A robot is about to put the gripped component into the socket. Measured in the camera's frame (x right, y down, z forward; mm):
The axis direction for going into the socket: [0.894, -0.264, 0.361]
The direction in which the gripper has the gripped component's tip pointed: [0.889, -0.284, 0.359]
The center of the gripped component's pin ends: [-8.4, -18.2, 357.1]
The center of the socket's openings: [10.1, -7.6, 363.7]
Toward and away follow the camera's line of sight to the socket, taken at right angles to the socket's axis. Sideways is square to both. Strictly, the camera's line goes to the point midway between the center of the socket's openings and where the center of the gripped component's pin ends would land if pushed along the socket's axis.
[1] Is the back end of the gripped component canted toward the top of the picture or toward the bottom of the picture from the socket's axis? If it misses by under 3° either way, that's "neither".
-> neither
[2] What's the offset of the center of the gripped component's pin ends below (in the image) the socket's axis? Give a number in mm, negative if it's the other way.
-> -15
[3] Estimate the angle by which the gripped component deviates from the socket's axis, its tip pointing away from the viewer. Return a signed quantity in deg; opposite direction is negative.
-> 0
